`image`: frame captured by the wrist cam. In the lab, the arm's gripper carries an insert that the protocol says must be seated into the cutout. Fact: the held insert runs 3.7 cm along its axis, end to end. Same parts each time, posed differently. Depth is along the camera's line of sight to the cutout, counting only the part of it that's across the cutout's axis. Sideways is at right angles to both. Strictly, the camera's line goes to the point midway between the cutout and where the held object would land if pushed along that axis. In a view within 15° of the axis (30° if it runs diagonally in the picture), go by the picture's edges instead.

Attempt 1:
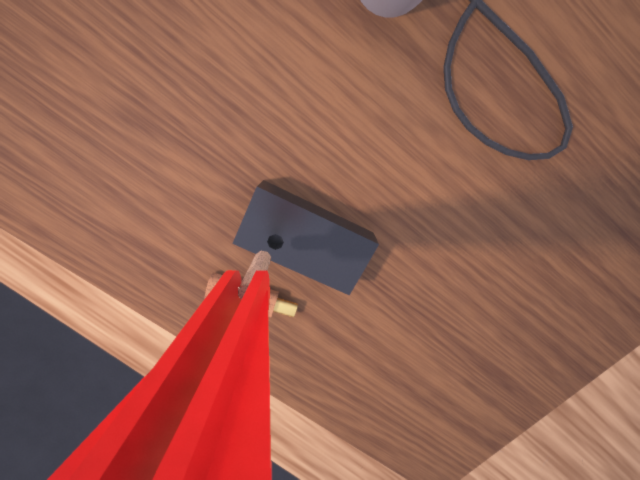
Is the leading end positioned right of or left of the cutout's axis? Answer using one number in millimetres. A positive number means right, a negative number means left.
-2.5
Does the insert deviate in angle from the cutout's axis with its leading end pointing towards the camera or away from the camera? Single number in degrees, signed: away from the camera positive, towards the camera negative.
0
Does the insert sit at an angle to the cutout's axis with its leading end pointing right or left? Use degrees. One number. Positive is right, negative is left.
0
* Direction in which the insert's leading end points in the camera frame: [0.01, -0.33, 0.95]

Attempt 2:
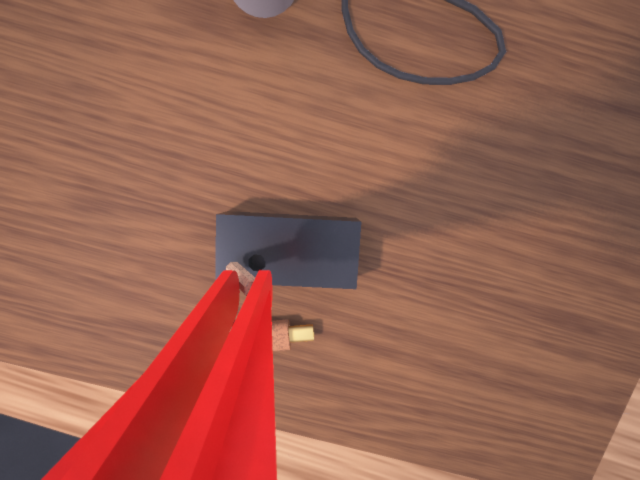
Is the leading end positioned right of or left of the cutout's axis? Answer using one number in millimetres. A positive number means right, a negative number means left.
-9.9
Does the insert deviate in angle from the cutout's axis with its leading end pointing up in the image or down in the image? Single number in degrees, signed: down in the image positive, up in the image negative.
0
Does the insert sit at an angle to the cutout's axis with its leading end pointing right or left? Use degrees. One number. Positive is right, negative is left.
-26
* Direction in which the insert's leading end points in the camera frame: [-0.45, -0.14, 0.88]

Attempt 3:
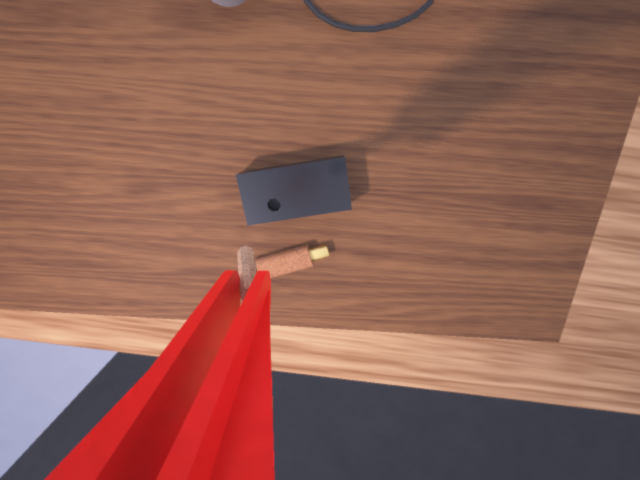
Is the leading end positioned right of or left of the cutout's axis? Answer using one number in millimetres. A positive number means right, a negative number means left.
-4.8
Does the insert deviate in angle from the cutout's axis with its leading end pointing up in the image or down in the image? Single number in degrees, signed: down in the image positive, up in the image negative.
-8
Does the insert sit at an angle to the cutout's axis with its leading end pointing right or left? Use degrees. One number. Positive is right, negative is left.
-15
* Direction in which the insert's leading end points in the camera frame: [-0.25, -0.42, 0.88]

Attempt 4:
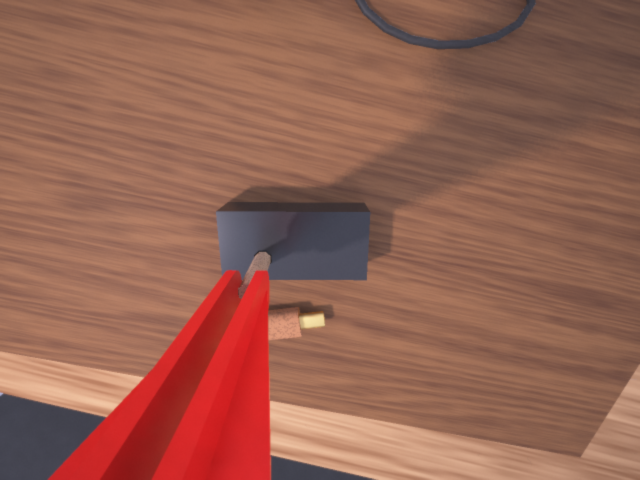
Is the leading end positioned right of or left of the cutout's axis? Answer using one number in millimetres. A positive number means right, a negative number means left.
0.0
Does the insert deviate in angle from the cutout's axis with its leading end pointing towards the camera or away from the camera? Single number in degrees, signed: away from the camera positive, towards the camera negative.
0
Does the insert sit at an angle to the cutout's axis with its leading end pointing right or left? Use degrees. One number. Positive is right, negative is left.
0
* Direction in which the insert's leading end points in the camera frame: [0.00, -0.31, 0.95]

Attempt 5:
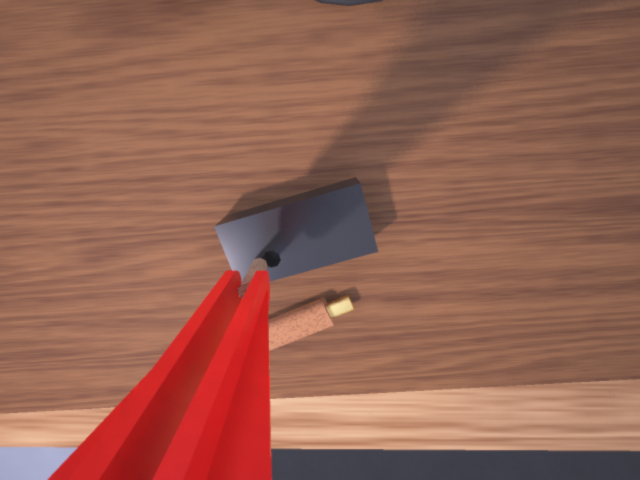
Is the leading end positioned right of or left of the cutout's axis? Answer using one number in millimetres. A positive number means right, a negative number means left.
-4.3
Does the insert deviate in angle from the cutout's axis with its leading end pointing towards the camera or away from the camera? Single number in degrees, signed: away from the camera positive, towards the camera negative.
7
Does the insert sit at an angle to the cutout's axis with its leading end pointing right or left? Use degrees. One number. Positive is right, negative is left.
0
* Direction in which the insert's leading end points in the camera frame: [-0.06, -0.20, 0.98]

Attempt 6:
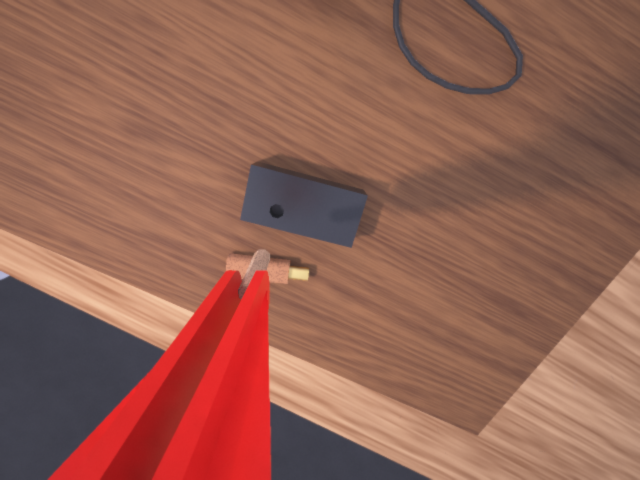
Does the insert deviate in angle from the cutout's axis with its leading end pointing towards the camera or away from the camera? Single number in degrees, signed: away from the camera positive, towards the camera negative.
-2
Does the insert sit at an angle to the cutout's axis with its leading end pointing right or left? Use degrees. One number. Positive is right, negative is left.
-2
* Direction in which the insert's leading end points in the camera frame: [0.00, -0.36, 0.93]

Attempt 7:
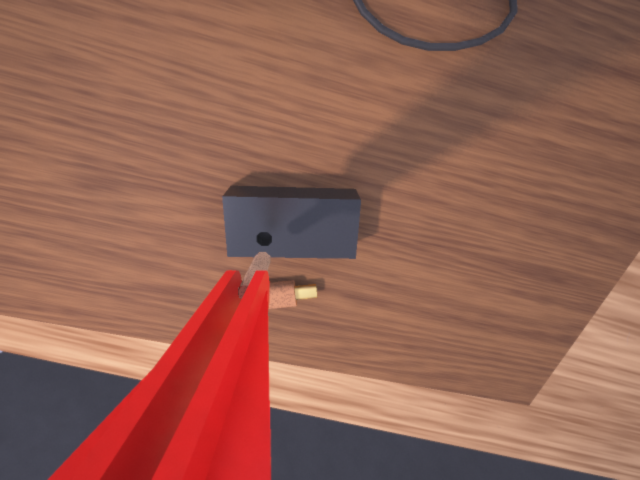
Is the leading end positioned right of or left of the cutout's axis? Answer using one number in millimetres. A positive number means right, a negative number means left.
2.0
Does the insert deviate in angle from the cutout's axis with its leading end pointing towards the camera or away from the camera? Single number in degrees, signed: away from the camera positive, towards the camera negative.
5
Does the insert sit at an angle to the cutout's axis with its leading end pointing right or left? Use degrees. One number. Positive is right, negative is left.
4
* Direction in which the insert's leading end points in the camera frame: [0.00, -0.31, 0.95]

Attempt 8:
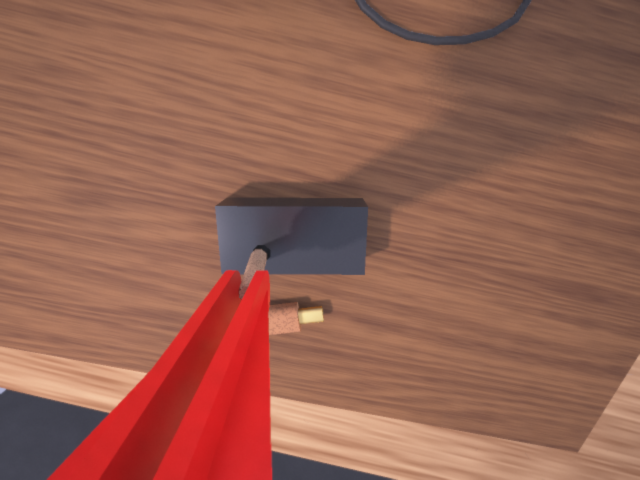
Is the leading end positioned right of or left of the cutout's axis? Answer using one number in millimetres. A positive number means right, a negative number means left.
-0.6
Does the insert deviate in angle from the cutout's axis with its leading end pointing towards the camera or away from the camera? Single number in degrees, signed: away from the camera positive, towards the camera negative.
-1
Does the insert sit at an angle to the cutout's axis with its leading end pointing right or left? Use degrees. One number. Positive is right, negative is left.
-4
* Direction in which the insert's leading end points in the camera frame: [-0.06, -0.36, 0.93]
